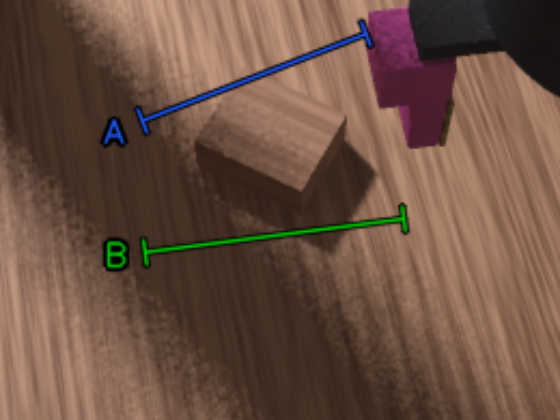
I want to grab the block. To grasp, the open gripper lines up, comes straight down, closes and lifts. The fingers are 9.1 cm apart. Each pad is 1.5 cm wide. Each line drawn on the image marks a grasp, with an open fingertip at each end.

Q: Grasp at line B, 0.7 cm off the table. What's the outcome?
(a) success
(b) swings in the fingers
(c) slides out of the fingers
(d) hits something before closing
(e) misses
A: e
